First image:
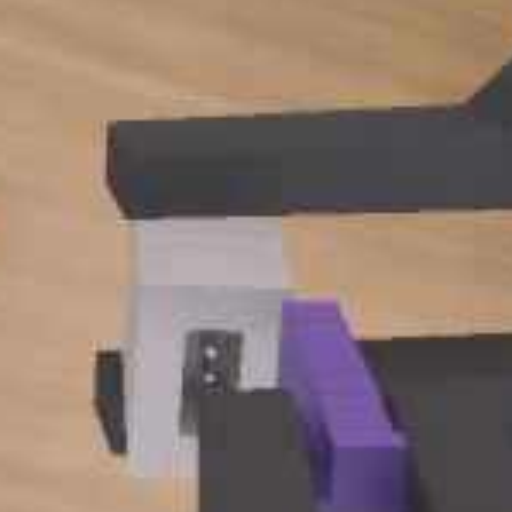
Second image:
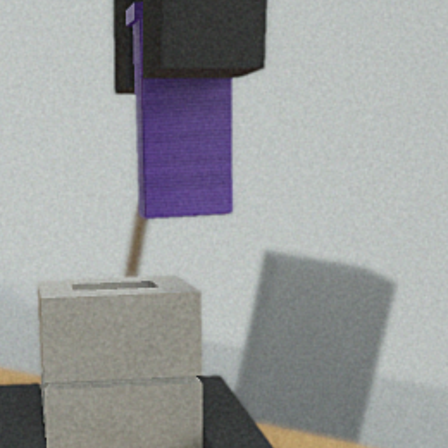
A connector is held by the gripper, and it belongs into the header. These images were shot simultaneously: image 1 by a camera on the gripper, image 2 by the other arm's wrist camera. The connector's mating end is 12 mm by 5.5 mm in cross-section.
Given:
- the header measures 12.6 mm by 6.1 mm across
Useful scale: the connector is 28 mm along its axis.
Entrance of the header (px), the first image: (210, 384)
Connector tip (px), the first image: (305, 356)
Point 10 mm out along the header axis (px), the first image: (218, 432)
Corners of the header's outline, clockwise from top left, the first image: (185, 329), (244, 331), (234, 438), (177, 437)
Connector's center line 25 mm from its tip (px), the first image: (358, 502)
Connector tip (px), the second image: (184, 215)
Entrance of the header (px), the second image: (113, 285)
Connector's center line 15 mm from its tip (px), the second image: (182, 103)
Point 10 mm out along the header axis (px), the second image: (112, 219)
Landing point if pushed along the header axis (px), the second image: (185, 291)
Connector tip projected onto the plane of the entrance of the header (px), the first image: (290, 309)

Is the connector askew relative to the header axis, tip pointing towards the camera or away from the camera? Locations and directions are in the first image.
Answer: Towards

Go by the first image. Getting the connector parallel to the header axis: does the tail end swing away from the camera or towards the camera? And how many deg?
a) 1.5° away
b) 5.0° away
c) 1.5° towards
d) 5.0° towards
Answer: c

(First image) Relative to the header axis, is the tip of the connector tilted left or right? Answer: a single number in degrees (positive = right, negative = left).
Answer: -1.4

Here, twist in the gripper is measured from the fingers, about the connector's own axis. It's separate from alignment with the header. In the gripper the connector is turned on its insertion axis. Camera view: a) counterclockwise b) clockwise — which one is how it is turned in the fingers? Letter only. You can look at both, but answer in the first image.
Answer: b

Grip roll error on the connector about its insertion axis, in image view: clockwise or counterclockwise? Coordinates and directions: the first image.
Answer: clockwise

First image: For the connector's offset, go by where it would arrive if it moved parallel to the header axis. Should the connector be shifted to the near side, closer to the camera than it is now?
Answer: No

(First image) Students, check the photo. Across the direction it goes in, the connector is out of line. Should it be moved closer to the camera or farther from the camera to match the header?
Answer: Farther

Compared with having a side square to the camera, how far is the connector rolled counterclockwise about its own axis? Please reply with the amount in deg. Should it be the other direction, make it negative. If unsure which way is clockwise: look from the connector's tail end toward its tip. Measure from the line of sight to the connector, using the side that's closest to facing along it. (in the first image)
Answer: -22.3

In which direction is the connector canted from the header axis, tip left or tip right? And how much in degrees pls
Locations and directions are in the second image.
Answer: Right, 0.7°
